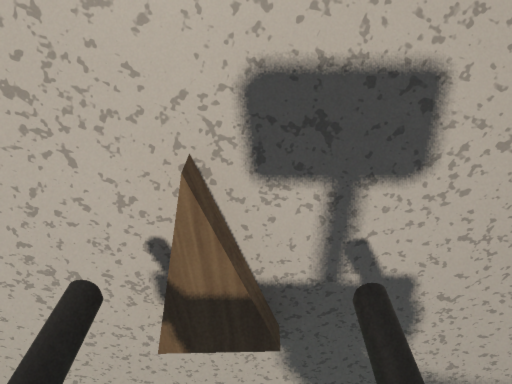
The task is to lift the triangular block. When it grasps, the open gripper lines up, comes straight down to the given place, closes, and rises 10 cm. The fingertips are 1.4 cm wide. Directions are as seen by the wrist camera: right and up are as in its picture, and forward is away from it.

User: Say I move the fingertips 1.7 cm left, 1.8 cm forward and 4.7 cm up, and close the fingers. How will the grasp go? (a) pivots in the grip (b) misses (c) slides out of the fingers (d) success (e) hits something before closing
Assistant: d

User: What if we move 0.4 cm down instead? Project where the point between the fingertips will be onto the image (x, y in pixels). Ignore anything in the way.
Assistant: (227, 304)

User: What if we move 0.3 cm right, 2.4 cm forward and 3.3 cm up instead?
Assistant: (240, 198)

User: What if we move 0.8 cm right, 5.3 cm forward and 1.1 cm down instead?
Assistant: (251, 281)
